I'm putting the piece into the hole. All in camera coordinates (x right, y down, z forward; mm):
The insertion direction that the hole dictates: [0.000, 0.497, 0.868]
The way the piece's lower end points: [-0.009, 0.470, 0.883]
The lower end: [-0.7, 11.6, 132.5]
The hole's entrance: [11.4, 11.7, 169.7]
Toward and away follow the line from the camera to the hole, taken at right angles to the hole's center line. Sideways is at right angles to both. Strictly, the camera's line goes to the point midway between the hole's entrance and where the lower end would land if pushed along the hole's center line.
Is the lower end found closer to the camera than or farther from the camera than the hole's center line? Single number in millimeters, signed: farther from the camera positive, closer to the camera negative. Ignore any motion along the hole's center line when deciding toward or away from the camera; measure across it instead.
-19.3

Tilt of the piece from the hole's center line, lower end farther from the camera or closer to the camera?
farther

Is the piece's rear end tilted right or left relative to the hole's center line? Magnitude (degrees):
1° right

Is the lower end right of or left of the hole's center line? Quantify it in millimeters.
10.5 mm left
